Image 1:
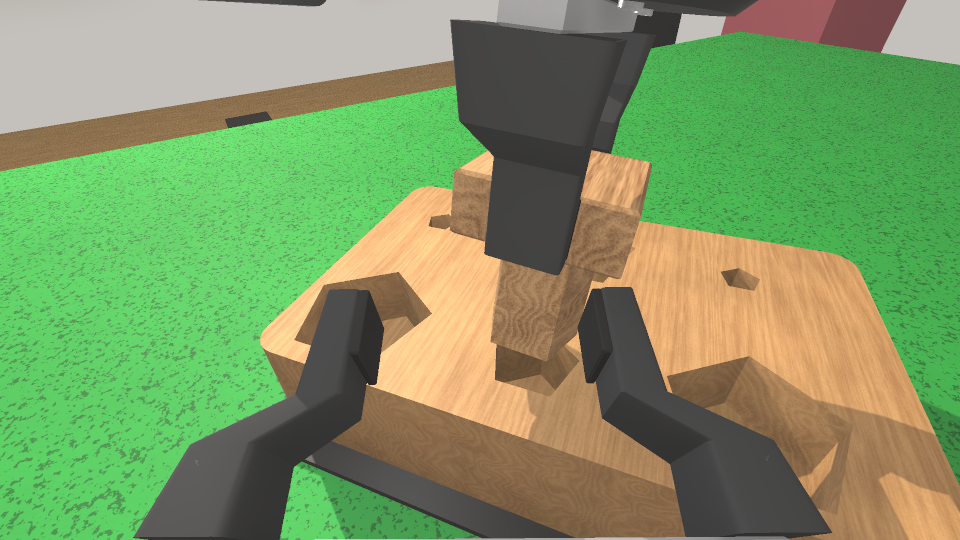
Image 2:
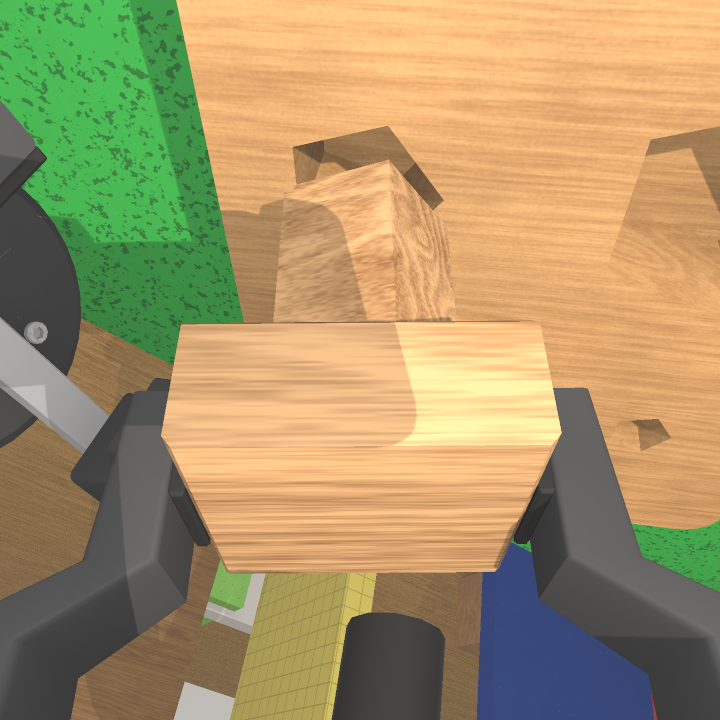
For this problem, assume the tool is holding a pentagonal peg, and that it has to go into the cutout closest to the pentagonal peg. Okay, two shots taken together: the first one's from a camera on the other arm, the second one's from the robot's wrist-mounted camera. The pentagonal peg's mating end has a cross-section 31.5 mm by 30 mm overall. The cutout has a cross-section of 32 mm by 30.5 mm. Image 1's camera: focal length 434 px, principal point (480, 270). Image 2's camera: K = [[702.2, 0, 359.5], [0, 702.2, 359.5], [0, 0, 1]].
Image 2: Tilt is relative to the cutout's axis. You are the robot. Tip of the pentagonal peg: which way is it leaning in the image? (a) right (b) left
b
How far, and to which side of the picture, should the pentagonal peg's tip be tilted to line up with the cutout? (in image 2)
10° to the right
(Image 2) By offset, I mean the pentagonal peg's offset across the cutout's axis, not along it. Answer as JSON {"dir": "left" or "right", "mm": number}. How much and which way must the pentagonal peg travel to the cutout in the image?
{"dir": "left", "mm": 1.1}
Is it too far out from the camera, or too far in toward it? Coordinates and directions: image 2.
Too far in toward the camera, 2.7 mm.
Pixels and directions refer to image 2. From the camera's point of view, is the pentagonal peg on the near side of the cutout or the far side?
The near side.
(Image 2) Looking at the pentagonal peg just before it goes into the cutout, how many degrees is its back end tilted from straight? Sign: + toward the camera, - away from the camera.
-3°
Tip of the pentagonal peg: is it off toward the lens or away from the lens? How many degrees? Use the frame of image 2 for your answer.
Toward the lens, 3°
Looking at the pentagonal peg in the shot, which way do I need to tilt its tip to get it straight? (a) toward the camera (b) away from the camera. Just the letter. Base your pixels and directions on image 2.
b
